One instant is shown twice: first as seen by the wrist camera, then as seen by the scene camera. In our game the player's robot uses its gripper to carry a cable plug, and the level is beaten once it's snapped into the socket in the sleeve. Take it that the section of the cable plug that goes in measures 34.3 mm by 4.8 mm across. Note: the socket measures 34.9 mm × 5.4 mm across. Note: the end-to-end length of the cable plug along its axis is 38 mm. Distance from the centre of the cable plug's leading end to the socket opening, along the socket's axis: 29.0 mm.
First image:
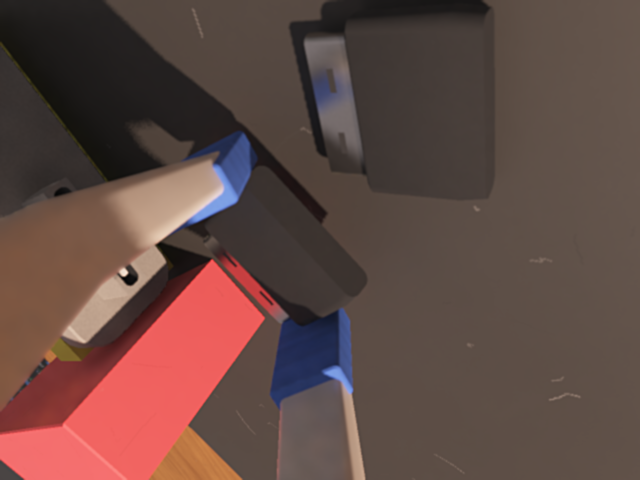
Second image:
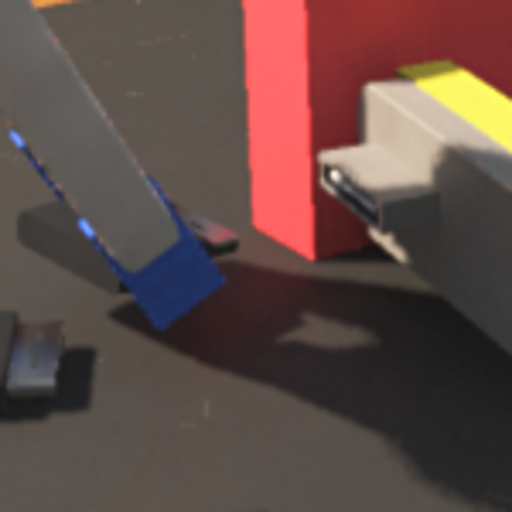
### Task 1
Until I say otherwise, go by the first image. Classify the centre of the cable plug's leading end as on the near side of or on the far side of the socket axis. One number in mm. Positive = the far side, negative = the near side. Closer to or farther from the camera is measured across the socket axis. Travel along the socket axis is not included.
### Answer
26
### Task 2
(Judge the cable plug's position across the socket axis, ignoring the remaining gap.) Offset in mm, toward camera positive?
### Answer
-26 mm
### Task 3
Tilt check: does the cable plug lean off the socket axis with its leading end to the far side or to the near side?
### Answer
Far side
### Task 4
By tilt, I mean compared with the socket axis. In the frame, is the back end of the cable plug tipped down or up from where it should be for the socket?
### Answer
up
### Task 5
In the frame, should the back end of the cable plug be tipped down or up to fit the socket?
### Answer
down
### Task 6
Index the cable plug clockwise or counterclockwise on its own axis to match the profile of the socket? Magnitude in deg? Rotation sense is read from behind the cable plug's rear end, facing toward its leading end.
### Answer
4° counterclockwise
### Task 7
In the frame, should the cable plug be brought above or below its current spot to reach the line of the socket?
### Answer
Above
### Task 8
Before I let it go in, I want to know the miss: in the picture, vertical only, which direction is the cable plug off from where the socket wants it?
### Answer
Down
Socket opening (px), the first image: (98, 238)
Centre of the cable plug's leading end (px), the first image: (246, 279)
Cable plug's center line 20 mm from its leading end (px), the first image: (275, 256)
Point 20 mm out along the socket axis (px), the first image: (135, 226)
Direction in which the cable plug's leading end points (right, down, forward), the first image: [-0.49, 0.36, 0.79]
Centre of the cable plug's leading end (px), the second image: (193, 221)
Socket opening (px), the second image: (350, 193)
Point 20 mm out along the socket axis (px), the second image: (271, 207)
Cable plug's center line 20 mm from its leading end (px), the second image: (128, 237)
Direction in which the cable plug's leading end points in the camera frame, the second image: [0.68, -0.14, 0.72]
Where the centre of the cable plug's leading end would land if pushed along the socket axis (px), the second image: (303, 201)
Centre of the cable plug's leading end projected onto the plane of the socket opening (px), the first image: (187, 288)
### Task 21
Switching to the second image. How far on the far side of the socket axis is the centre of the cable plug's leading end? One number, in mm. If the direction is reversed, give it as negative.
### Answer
34
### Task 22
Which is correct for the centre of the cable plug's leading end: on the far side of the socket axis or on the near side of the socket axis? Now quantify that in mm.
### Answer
34 mm to the far side
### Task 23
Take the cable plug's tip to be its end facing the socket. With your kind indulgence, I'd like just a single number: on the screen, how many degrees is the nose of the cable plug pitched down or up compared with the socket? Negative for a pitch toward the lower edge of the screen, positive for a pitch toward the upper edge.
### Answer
+3°
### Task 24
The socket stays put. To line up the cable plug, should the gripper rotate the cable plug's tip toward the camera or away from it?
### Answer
Rotate the tip 21° toward the camera.
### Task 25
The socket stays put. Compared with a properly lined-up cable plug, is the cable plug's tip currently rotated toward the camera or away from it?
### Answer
The tip is rotated 21° away from the camera.
